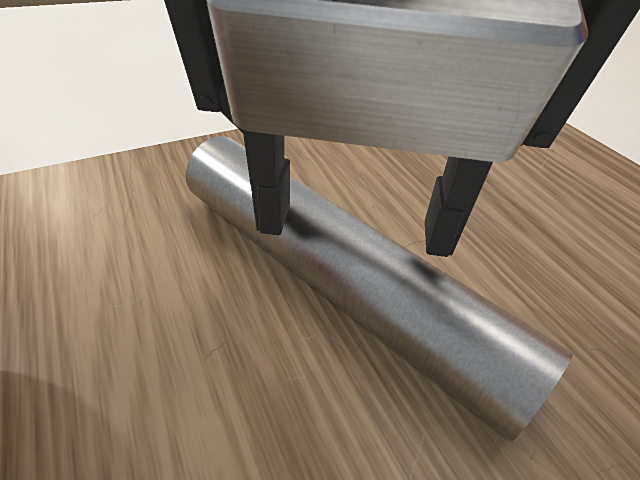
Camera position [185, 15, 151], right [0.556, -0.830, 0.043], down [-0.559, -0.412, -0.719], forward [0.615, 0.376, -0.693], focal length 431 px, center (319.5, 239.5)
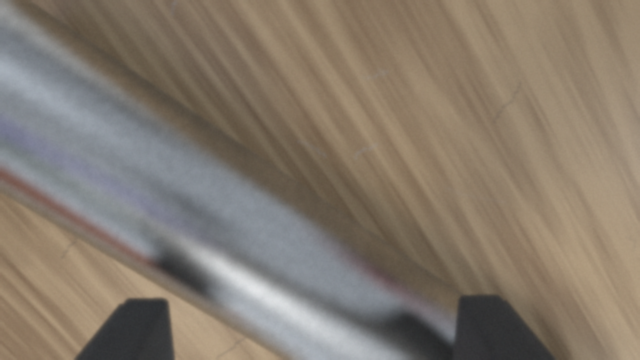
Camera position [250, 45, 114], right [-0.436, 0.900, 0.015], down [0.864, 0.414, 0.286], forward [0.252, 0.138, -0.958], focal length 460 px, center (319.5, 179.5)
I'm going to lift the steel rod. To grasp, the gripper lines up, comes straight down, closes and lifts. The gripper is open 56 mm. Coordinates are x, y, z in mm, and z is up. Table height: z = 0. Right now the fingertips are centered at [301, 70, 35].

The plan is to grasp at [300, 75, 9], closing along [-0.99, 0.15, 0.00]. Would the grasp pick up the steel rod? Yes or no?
Yes
